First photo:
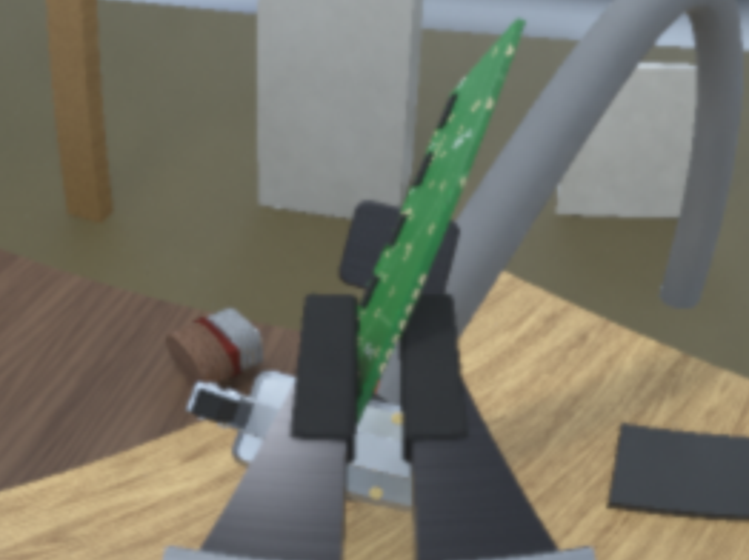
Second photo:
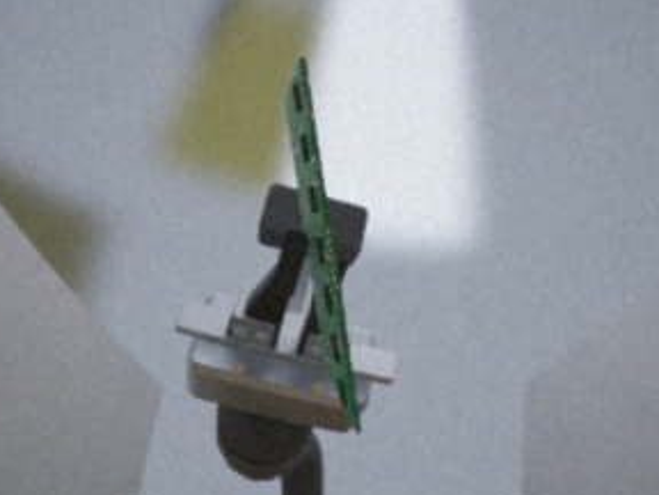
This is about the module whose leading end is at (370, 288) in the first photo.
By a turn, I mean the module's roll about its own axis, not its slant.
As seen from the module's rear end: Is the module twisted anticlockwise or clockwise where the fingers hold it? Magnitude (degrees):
24° clockwise
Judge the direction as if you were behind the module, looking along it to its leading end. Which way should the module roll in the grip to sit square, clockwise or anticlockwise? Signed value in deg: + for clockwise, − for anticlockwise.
-24
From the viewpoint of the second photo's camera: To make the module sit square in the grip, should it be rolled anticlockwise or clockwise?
clockwise
